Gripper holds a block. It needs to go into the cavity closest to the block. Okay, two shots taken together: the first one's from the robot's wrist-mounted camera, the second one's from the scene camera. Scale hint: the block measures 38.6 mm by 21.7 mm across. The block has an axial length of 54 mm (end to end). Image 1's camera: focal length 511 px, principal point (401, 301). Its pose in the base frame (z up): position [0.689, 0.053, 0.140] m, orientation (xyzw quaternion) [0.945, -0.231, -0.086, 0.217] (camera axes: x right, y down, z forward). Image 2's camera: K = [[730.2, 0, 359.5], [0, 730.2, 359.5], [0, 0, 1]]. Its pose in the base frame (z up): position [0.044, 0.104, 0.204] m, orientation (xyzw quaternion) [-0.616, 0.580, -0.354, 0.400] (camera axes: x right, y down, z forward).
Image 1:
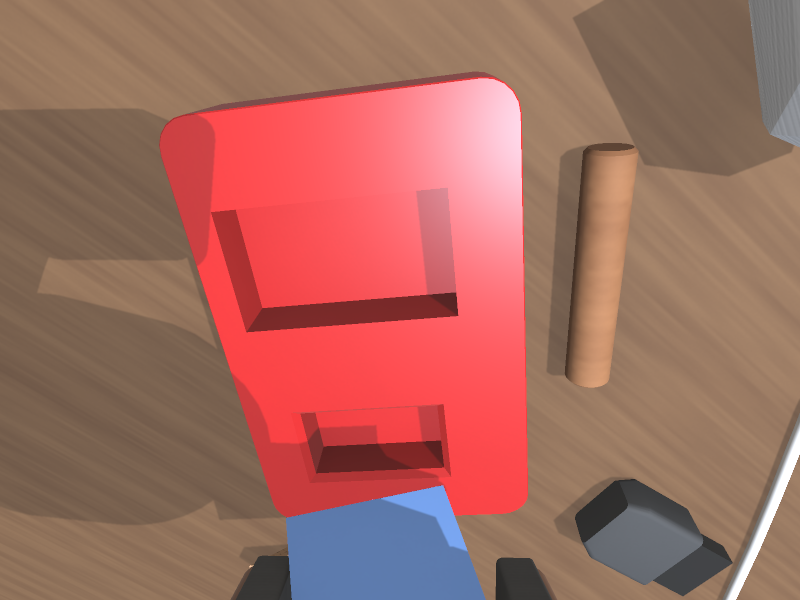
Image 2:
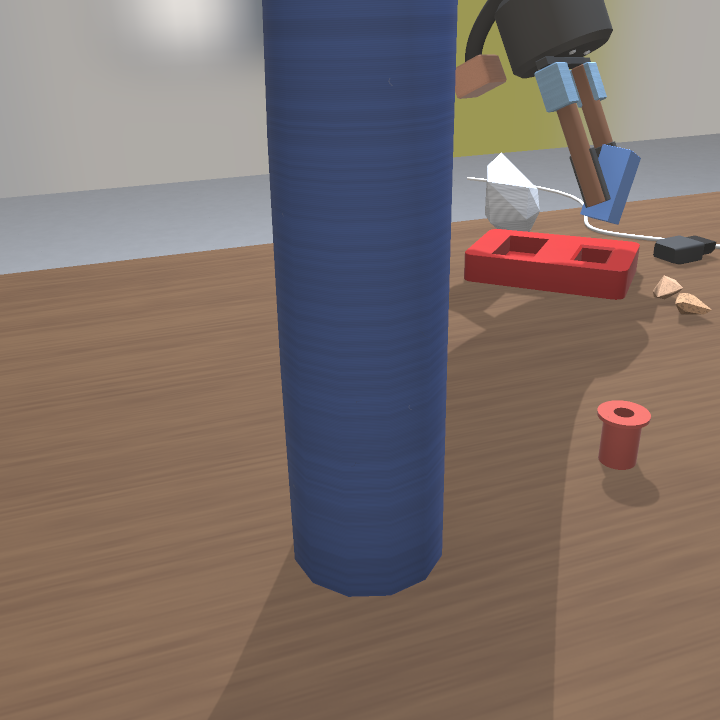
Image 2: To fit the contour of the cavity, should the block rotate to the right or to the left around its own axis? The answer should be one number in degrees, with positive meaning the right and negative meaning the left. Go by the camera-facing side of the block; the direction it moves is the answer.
+8
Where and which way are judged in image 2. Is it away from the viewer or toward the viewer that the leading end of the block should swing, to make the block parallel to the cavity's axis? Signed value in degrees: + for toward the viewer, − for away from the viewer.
-16
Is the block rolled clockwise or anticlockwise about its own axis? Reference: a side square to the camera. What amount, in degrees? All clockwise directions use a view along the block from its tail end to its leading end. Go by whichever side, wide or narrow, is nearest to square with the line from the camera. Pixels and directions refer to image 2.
14 degrees clockwise
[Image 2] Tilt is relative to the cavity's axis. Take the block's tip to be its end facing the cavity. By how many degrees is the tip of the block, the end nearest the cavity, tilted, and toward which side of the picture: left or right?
12° to the left
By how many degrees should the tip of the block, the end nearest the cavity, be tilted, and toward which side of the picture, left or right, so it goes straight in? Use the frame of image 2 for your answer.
12° to the right
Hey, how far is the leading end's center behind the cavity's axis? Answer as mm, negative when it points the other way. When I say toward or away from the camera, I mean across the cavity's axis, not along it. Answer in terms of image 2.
+1.3
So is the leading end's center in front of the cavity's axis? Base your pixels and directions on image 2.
no
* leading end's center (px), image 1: (367, 526)
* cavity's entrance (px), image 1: (372, 445)
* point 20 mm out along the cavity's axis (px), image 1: (364, 498)
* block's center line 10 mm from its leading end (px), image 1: (375, 564)
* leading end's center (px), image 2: (599, 219)
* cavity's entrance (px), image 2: (593, 253)
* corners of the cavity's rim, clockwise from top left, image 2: (582, 245), (612, 248), (604, 262), (572, 259)
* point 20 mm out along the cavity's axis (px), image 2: (596, 229)
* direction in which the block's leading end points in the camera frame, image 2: [-0.25, 0.94, 0.24]
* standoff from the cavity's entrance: 27.6 mm
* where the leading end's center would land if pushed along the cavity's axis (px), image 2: (595, 253)
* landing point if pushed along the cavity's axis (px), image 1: (378, 449)
